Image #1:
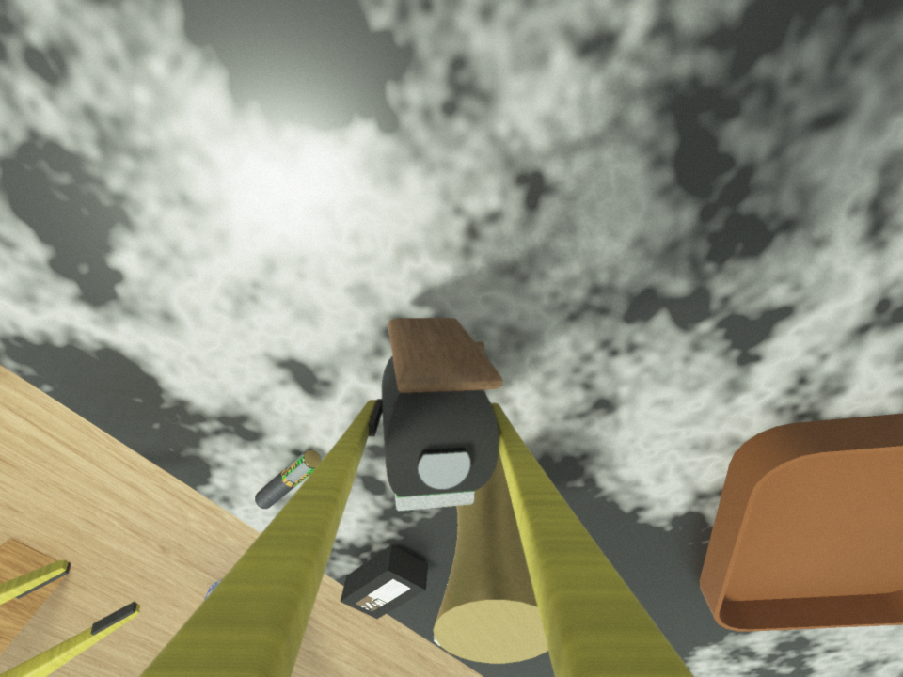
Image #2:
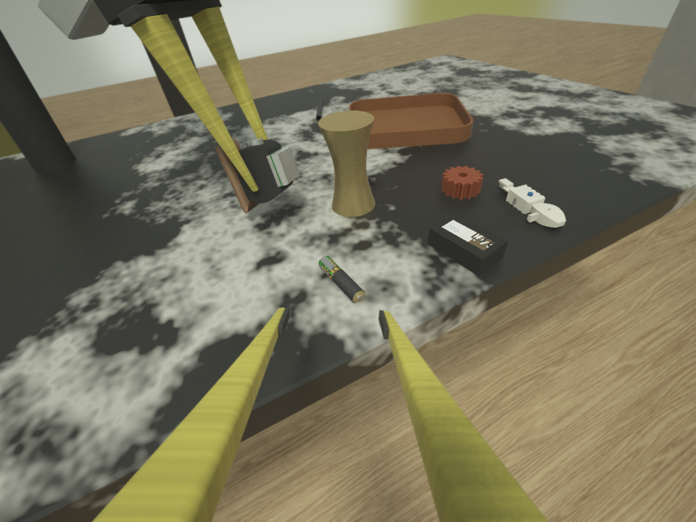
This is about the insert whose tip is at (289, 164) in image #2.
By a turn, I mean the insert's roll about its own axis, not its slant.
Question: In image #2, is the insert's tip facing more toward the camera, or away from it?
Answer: Toward
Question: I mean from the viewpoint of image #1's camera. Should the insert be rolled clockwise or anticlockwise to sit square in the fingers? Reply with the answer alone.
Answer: Clockwise
